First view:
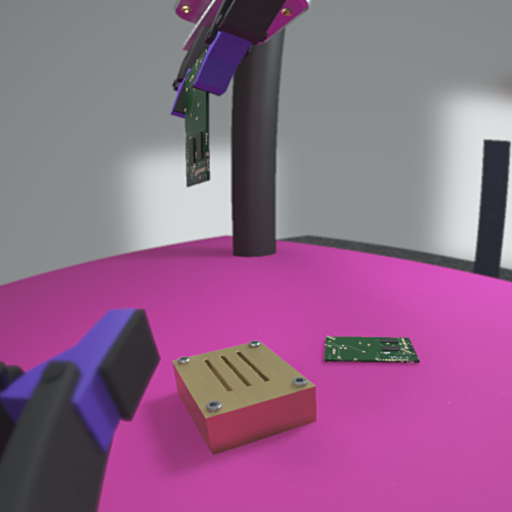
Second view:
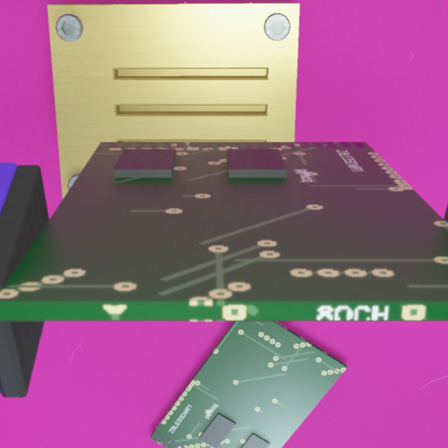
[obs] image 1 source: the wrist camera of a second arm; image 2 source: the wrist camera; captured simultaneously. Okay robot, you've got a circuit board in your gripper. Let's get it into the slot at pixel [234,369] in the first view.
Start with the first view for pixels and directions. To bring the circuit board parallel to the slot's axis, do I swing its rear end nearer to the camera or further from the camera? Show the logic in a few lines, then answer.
Tip at (197, 184)
50 mm back along its center line: (196, 82)
If it were straight, that would be at (197, 81)
The difference has a component of 1.1 px further from the camera
At about 0.54 px/mm, that's 1.1 / 0.54 = 2.0 mm
Its rear end leans asin(2.0 / 50) = 2° that way, so its tip points nearer to the camera
=> Nearer
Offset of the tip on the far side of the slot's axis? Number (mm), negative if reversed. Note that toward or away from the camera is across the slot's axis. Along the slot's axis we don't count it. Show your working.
Tip at (197, 184), slot at (234, 369)
Gap along the axis ≈ 90.7 mm
Pushed straight in, it lands at (211, 364)
Its miss has a component of 7.6 px further from the camera
Scale that way ≈ 0.83 px/mm
Offset = 7.6 / 0.83 = 9.2 mm
=> +9.2
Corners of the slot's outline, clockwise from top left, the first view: (219, 355), (223, 354), (251, 384), (247, 386)
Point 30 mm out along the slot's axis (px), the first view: (229, 312)
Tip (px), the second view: (233, 146)
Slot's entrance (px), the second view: (190, 110)
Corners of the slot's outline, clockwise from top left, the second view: (116, 105), (266, 105), (265, 114), (116, 114)
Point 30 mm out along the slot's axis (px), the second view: (183, 130)
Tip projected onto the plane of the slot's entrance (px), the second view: (235, 77)
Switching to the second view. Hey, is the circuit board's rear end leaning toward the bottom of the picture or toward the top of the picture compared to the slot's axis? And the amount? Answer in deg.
0 deg
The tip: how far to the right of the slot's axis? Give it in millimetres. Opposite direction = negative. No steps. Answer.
+11.9
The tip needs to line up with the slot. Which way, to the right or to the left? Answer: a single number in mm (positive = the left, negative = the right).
+11.9
